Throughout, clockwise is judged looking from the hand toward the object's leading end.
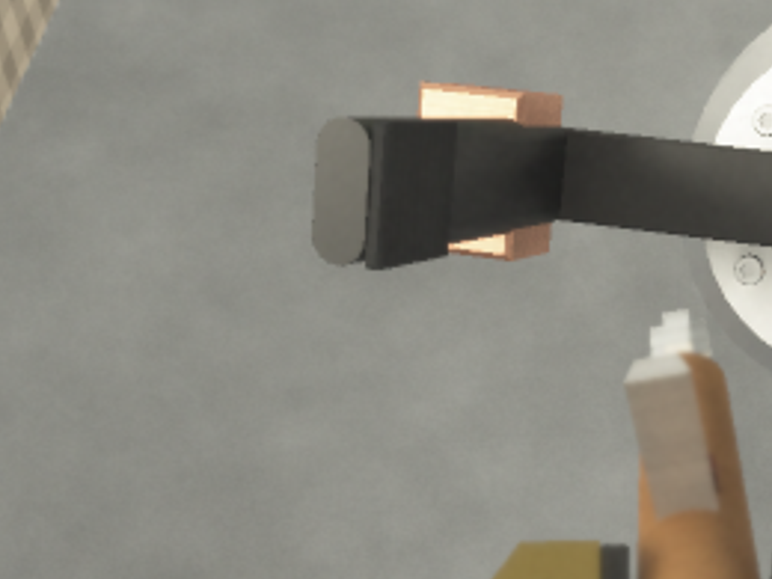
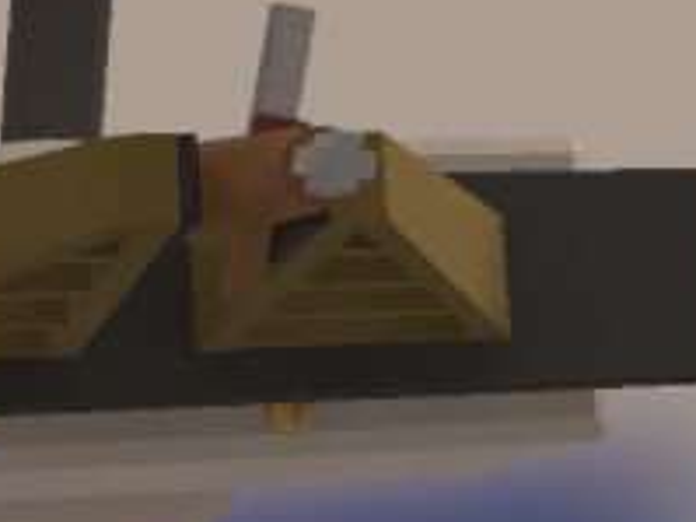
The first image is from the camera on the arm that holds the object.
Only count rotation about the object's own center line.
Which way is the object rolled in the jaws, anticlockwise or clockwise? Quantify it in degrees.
12° anticlockwise
